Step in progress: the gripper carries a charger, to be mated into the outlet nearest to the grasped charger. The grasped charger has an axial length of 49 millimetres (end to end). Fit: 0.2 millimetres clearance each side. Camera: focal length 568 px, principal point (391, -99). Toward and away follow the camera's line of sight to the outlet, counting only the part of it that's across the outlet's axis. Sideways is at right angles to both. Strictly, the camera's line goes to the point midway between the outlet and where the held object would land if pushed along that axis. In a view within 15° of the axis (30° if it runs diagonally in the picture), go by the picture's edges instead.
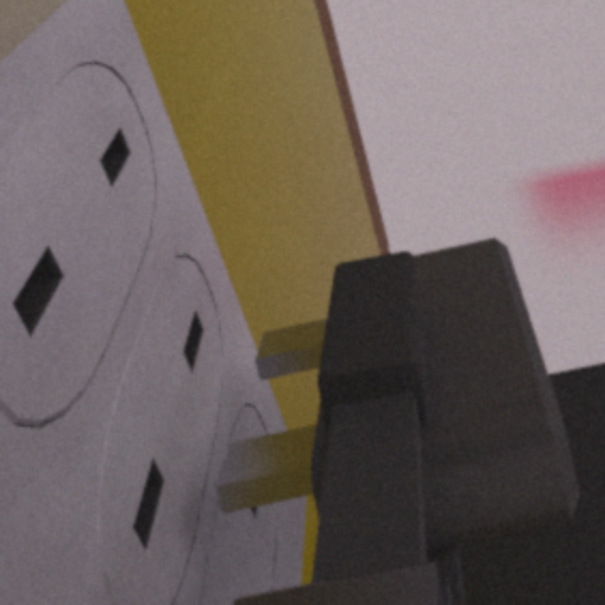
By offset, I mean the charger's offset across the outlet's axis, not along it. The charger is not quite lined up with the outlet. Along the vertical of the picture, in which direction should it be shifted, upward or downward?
Upward

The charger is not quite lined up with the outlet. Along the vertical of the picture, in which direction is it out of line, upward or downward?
Downward

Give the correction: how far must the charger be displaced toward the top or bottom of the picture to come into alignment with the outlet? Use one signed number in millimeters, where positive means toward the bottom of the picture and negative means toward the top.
-1.5 mm

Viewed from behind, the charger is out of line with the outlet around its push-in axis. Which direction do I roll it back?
Counterclockwise

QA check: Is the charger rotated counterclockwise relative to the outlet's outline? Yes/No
No

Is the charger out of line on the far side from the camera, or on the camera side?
On the far side from the camera, 6.4 mm.

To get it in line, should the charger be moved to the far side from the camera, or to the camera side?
To the camera side, 6.4 mm.

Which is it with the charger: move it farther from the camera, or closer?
Move it closer to the camera, 6.4 mm.
